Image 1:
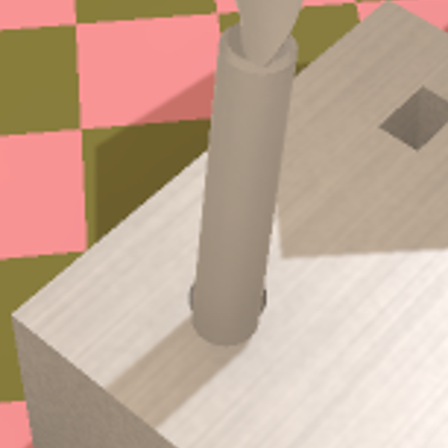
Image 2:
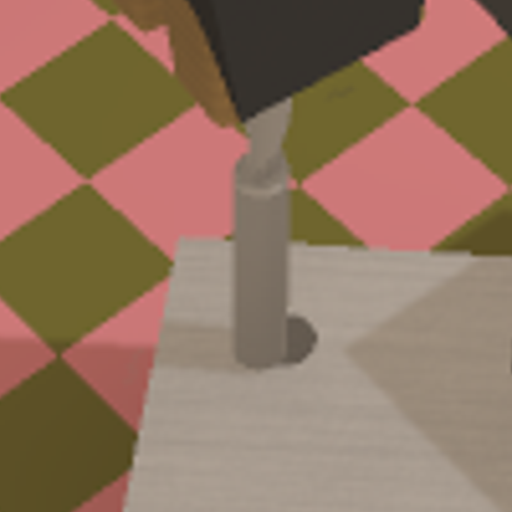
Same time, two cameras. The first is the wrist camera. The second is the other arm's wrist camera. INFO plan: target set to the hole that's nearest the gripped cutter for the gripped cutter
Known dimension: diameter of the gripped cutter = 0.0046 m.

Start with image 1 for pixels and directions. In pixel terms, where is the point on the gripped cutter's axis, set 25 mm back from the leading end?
[257, 52]

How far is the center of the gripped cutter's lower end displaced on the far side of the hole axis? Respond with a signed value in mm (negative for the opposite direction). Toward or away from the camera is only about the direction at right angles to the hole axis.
-2.3

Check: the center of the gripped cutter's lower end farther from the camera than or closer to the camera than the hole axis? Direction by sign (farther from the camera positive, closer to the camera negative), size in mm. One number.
-2.3

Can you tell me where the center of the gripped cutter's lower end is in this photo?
[224, 322]

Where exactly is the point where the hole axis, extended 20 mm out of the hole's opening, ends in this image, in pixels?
[226, 99]

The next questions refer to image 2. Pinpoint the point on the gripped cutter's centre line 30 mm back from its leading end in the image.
[261, 139]

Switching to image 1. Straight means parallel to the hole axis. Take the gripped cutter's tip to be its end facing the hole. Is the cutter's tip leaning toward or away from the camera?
It's leaning toward the camera.

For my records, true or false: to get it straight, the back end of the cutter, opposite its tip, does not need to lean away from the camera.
True

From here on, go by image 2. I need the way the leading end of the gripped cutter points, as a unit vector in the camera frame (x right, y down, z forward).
[-0.07, 0.64, 0.76]

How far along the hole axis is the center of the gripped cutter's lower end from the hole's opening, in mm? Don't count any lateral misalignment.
0.3 mm

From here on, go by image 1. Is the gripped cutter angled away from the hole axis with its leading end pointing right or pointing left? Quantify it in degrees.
Left, 5°

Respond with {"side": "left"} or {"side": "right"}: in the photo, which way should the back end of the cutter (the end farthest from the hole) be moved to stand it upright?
{"side": "left"}

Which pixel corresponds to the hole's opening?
[227, 297]

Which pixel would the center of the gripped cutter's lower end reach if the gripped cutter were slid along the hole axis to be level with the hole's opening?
[224, 325]

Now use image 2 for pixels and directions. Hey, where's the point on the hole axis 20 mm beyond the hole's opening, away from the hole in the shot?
[265, 195]

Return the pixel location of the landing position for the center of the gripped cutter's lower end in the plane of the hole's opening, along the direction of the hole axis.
[260, 352]

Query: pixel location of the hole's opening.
[284, 340]

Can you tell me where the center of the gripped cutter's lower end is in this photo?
[260, 350]

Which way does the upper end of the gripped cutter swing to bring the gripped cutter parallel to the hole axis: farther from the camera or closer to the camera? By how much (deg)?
Farther, 3°
